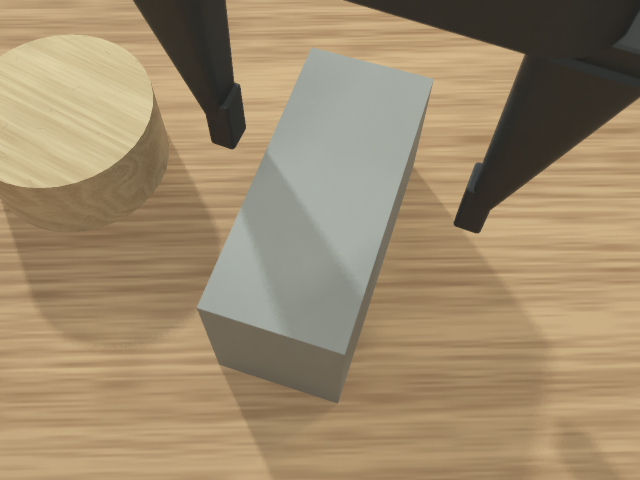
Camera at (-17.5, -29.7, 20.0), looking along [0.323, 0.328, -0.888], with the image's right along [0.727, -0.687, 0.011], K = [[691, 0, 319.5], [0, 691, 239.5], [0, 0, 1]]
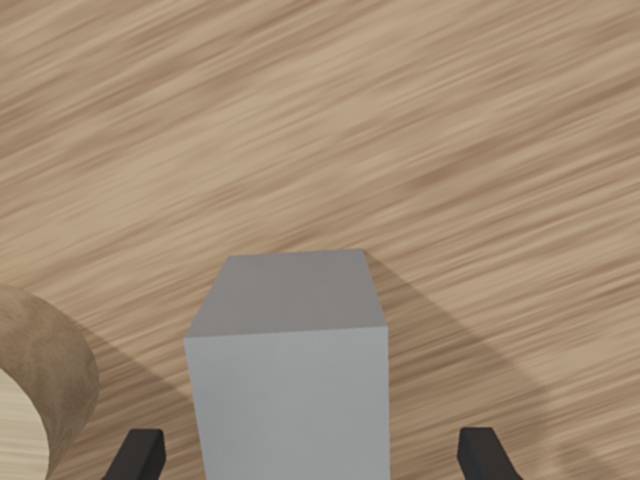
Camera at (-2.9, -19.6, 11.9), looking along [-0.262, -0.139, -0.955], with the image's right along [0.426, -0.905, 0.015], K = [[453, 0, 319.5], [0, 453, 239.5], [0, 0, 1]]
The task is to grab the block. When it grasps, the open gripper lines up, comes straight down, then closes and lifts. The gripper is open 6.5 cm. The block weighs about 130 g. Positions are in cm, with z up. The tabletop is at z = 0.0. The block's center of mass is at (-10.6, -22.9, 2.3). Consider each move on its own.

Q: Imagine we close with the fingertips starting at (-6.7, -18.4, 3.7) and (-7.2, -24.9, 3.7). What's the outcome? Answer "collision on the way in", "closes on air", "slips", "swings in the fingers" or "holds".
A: slips

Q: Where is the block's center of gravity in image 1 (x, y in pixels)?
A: (324, 224)

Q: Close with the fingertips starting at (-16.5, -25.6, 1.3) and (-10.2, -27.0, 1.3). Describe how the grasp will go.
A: A finger catches its edge, and pushes it aside.

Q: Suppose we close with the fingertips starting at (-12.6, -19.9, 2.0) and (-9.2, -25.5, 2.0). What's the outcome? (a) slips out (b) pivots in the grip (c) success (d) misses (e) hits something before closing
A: c

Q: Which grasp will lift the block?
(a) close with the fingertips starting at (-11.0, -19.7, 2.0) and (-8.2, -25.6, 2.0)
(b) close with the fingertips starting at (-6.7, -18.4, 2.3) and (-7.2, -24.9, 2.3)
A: (a)
